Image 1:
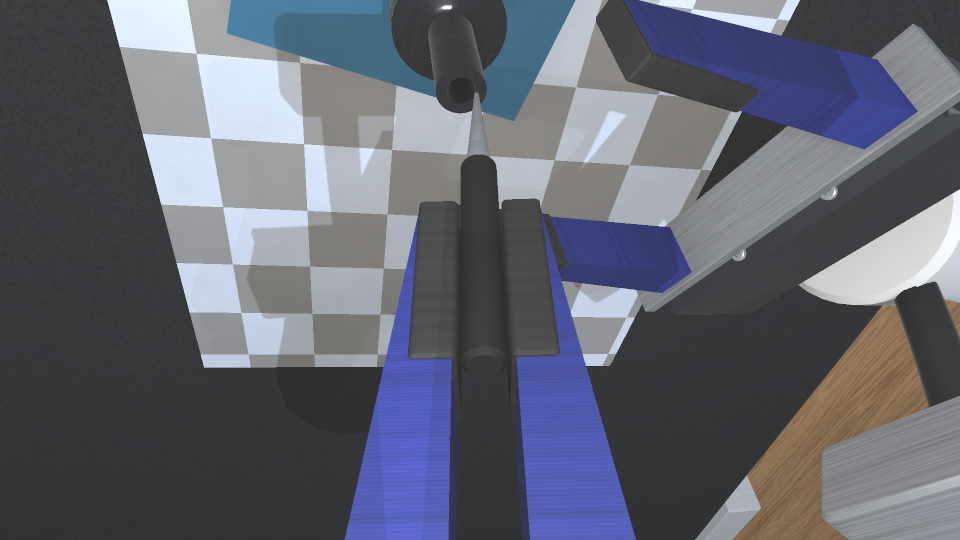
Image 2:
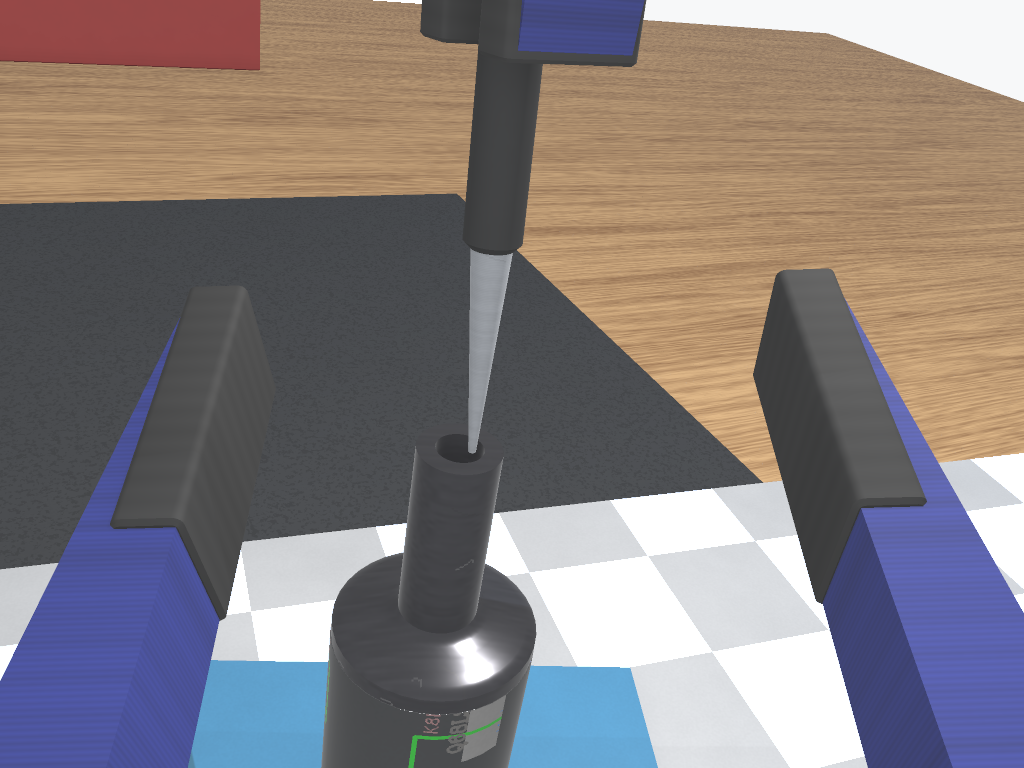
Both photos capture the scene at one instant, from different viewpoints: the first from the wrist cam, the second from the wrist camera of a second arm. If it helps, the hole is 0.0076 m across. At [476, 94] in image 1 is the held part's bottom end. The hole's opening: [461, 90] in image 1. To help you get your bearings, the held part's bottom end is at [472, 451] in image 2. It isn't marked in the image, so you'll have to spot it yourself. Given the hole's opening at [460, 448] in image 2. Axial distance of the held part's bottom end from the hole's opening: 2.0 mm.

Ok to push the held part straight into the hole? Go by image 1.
No. Swing the held part's back end 6° to the right, pivoting on its tip. Shift the held part 3.7 mm to the left and 0.8 mm toward the viewer. Then guide it straight in.
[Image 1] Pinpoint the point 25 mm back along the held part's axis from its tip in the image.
[478, 149]
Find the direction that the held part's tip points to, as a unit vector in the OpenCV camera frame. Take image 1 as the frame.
[-0.02, -0.72, 0.70]
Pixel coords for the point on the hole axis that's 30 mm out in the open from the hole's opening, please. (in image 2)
[485, 268]
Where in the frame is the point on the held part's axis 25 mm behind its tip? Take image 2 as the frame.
[487, 293]
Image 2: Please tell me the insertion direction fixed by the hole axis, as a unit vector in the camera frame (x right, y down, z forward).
[-0.15, 0.85, 0.51]
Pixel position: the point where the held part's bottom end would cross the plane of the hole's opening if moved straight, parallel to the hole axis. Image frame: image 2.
[470, 462]
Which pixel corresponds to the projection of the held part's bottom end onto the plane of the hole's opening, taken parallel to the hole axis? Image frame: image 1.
[475, 90]
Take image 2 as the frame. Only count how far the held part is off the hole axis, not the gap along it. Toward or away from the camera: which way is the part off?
Toward the camera
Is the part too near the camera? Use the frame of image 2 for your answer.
Yes
